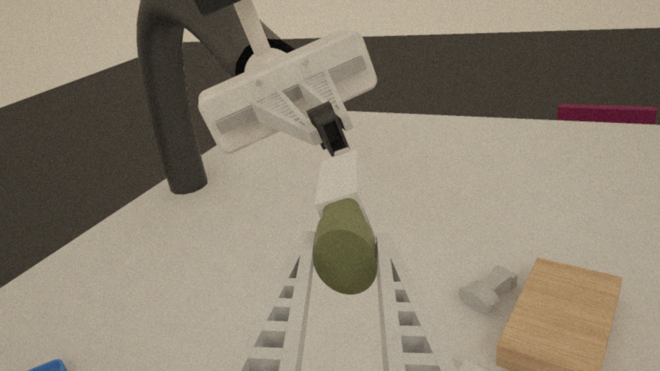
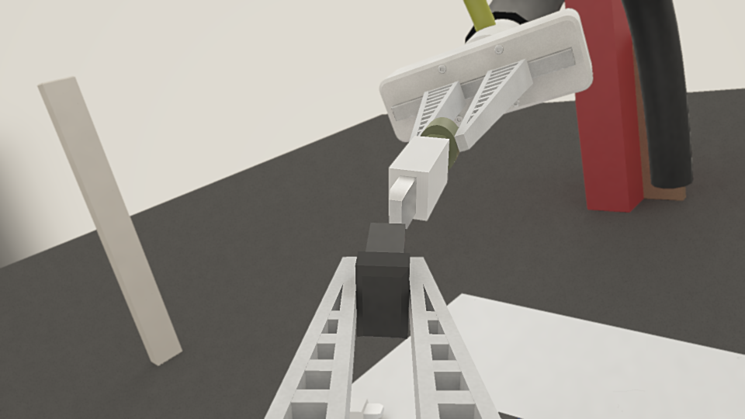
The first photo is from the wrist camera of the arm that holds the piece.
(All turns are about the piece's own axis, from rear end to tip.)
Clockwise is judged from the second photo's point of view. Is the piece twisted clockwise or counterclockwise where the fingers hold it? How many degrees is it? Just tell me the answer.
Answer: 22 degrees clockwise
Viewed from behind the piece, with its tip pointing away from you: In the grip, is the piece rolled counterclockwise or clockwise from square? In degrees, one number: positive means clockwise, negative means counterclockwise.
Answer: -22
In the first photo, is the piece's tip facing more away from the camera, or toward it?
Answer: Away
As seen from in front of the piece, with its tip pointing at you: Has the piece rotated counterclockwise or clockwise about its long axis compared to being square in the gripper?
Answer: Clockwise
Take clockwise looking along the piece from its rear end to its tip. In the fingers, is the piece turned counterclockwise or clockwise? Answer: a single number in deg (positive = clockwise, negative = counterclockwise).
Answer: -22
